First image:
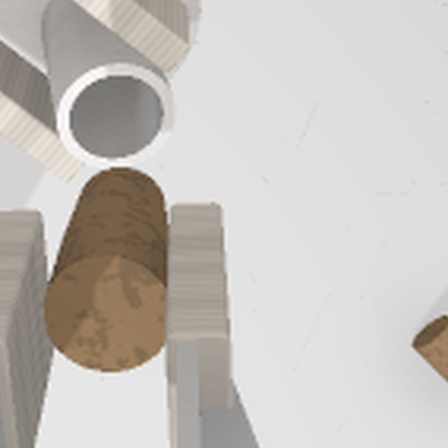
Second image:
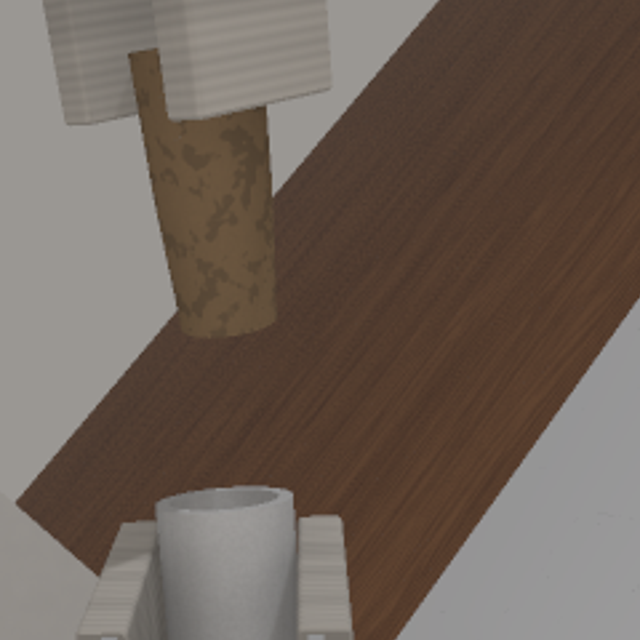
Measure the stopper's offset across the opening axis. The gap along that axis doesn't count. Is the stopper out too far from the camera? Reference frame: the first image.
Yes
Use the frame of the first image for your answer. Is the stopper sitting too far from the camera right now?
Yes
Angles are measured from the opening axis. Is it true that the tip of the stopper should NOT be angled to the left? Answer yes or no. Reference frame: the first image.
no
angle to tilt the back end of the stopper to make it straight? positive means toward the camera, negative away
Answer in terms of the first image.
-13°
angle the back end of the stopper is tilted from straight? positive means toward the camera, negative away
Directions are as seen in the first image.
+13°
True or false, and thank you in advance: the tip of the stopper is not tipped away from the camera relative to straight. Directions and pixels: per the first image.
False
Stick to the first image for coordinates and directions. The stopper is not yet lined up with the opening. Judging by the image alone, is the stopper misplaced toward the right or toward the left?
Toward the left
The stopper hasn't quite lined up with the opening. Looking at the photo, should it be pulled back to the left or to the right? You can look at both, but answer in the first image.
It should be pulled back to the right.
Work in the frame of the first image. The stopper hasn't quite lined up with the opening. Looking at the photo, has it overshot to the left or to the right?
It has overshot to the left.
